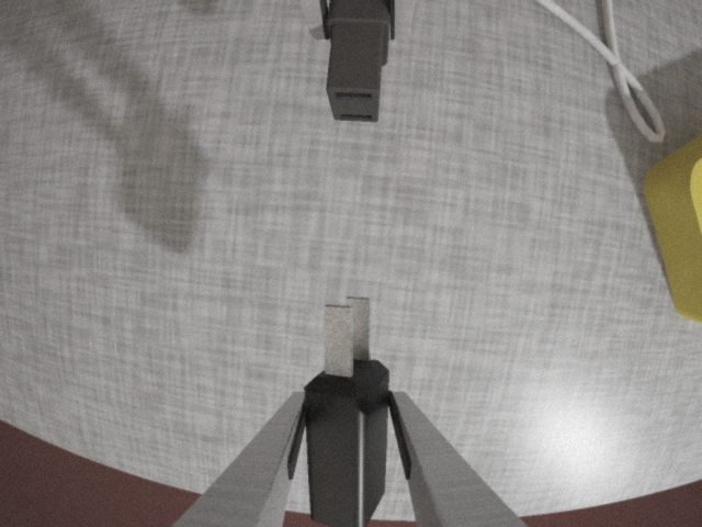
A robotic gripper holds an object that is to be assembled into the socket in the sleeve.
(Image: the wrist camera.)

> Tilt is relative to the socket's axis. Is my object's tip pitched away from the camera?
No.
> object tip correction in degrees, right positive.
4
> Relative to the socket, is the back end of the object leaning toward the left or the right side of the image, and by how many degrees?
Toward the right side, 4 degrees
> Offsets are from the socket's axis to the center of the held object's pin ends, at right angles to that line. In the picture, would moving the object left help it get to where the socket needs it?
Yes
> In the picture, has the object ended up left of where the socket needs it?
No
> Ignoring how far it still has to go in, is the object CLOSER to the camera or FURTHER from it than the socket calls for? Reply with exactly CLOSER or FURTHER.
FURTHER
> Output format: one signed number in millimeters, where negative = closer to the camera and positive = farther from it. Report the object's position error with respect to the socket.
5
